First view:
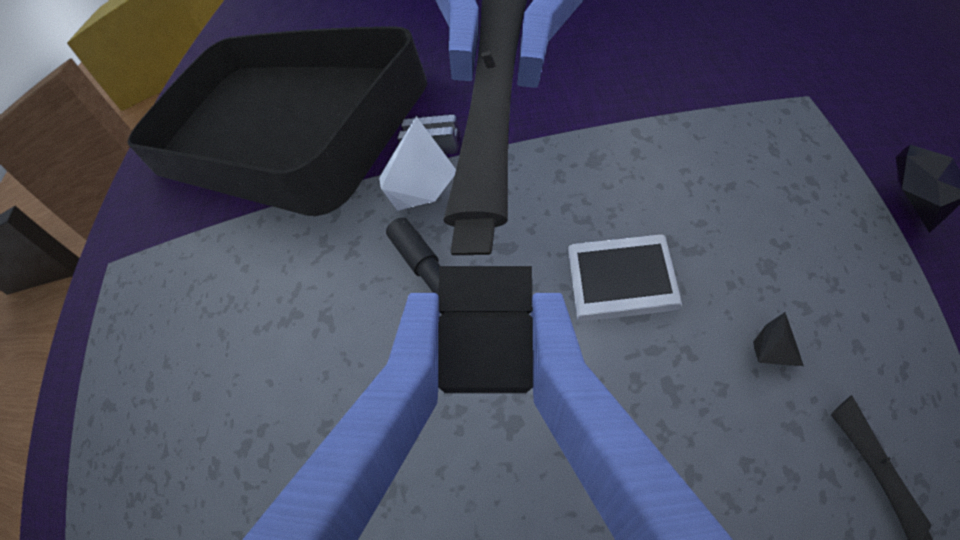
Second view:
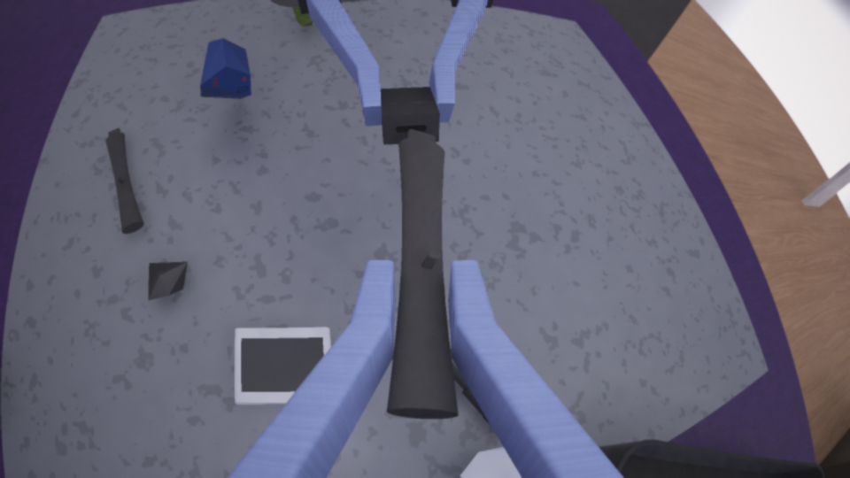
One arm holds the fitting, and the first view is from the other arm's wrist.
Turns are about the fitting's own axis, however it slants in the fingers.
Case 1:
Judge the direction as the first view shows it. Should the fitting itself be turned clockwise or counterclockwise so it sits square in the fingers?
Clockwise
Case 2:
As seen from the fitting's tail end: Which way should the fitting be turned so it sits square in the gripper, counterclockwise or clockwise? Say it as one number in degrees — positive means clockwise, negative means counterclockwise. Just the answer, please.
-19
